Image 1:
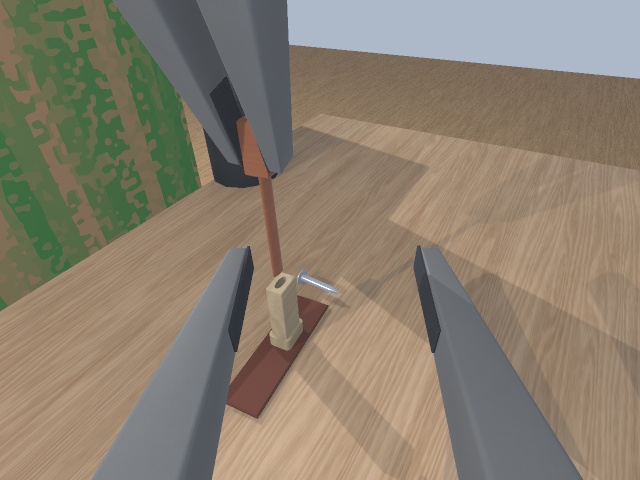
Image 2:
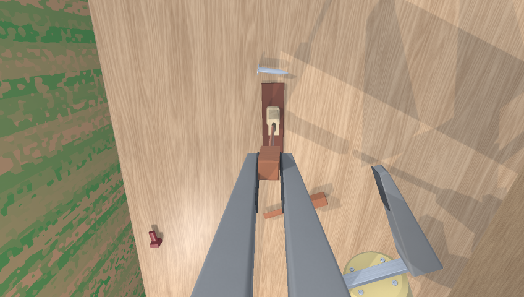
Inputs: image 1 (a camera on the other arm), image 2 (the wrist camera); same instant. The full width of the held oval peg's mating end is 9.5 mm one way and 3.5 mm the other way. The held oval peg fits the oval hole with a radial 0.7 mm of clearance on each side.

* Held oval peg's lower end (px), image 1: [278, 272]
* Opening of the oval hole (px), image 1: [280, 282]
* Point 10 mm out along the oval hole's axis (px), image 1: [279, 269]
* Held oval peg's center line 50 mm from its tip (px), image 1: [267, 194]
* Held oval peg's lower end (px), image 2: [272, 129]
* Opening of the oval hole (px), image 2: [273, 127]
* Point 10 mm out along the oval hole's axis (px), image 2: [274, 130]
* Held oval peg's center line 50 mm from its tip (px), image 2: [271, 148]
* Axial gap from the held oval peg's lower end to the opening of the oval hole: 7 mm
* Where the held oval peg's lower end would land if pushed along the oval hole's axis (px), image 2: [272, 127]
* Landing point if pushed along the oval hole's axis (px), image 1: [279, 281]
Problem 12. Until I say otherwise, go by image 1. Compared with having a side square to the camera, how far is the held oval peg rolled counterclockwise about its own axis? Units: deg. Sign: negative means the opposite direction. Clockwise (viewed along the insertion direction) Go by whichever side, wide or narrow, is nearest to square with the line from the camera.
-36
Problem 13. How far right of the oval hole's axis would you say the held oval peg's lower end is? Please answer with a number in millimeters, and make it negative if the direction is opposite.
-1
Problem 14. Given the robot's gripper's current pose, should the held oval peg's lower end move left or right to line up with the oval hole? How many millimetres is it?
Right, 1 mm
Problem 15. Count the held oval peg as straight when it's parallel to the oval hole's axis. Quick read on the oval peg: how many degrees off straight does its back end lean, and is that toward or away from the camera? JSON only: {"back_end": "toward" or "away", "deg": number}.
{"back_end": "away", "deg": 3}
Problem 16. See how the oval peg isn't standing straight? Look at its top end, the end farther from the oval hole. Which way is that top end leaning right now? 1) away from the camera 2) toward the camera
1
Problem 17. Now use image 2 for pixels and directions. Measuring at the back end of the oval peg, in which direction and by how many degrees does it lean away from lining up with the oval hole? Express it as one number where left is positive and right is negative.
+2°
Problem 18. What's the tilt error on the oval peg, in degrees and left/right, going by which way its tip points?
2° right
